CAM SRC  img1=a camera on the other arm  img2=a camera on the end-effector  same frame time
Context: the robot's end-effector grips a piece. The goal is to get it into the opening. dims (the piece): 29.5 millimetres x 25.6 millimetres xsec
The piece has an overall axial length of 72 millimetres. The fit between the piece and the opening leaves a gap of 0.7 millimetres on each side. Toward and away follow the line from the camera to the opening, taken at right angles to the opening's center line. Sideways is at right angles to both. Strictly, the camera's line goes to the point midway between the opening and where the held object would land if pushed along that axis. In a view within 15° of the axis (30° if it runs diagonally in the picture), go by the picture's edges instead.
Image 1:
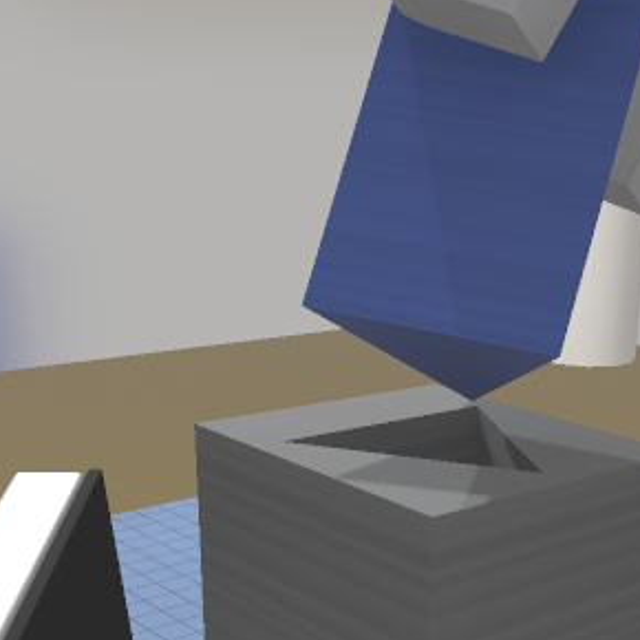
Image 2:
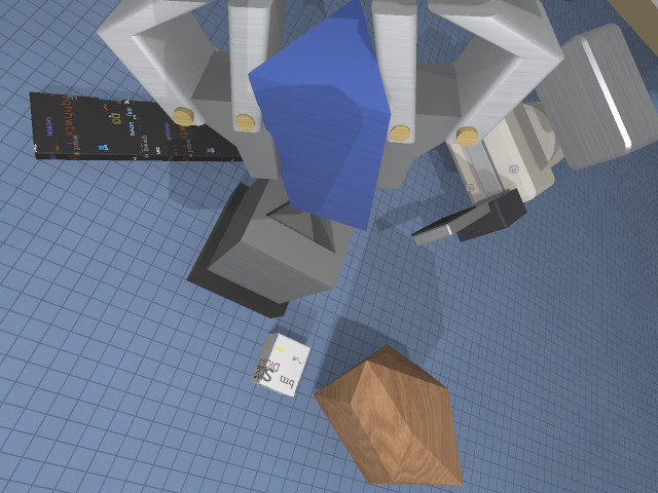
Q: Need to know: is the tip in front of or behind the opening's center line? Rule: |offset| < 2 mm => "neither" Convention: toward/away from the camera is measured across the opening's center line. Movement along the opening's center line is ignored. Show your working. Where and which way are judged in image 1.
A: Image 1: tip at x=443, y=357, opening at x=433, y=437
Image 2: tip at x=336, y=199, opening at x=309, y=215
Let g be the gap along the axis, d the offset away from image 1's camera, and s the offset to the right in image 1
s ≈ 0.9 mm
In image 1 it looks 9.2 mm out along the axis: 0.97 g + 0.26 d = 9.2
In image 2 it looks 11.6 mm out along the axis: 0.53 g - 0.83 d + 0.18 s = 11.6
Solving: g = 11.3 mm, d = -6.6 mm
Answer: In front
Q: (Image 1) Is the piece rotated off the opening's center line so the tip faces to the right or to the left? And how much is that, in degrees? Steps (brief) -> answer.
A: Tip at x=443, y=357
30 mm back along its center line: x=512, y=114
If it were straight, that would be at x=453, y=72
The difference has a component of 64.9 px to the right
At about 9.03 px/mm, that's 64.9 / 9.03 = 7.2 mm
Its tail end leans asin(7.2 / 30) = 14° that way, so its tip points to the left
Answer: Left, 14°
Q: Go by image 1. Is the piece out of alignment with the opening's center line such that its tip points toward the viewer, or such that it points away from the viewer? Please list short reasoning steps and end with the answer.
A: If it were straight, the piece would be seen about 79° from end-on
It's seen about 106° from end-on
Its tail end leans 106 - 79 = 27° away from the viewer, so its tip points toward the viewer
Answer: Toward
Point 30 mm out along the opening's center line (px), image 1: x=441, y=181
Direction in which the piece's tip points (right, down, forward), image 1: [-0.27, 0.96, -0.10]
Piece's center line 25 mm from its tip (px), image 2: x=335, y=168
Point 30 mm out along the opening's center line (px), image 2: x=349, y=187
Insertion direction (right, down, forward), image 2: [-0.48, 0.25, 0.84]
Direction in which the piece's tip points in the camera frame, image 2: [0.03, 0.29, 0.96]
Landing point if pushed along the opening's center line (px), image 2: x=322, y=208
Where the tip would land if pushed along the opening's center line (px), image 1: x=440, y=452
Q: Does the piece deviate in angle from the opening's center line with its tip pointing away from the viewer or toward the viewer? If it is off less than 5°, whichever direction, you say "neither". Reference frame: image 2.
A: Away
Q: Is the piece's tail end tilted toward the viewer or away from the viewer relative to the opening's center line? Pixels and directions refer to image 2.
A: Toward
